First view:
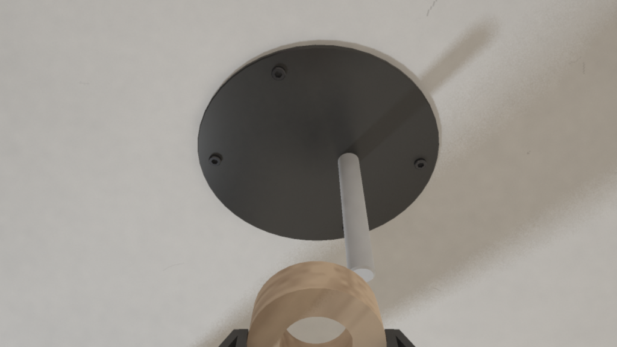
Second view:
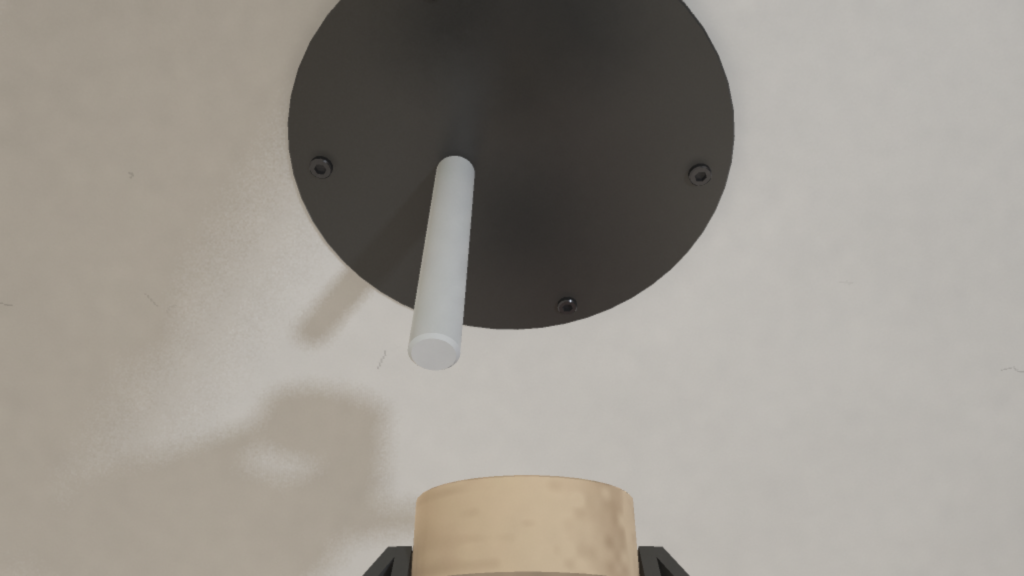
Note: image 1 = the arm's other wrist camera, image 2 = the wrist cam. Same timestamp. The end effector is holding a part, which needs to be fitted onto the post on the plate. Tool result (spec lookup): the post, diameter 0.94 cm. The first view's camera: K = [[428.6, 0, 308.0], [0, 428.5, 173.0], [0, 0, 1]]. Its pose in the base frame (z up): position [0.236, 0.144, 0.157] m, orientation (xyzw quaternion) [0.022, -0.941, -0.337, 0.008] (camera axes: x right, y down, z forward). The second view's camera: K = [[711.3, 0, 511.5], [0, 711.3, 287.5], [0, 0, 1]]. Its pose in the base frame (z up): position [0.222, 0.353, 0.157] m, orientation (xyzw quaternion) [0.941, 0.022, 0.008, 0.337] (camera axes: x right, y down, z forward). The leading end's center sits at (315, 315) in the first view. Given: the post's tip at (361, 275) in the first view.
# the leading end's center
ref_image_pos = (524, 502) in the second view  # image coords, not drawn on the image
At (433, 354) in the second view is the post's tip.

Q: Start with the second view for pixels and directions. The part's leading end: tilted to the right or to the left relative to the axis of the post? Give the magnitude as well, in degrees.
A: Left, 1°

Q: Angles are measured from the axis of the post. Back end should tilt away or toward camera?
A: toward

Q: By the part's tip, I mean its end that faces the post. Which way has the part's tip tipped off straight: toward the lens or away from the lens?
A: Toward the lens, by 21°.

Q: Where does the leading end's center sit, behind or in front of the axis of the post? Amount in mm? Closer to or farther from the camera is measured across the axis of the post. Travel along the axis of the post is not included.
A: Behind, 11 mm
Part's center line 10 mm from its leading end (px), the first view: (316, 340)
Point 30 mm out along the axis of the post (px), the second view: (416, 500)
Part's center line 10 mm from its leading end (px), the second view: (525, 567)
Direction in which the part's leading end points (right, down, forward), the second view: [0.00, -0.87, 0.49]
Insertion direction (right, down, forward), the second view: [0.00, -0.64, 0.77]
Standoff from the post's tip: 23 mm
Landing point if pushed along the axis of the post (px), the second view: (522, 398)
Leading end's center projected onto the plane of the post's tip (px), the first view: (314, 253)

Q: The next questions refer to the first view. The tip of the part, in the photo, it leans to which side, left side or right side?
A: left

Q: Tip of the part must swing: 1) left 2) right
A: 2

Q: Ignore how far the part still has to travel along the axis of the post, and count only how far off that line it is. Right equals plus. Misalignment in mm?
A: -15 mm

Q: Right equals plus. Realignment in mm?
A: 15 mm
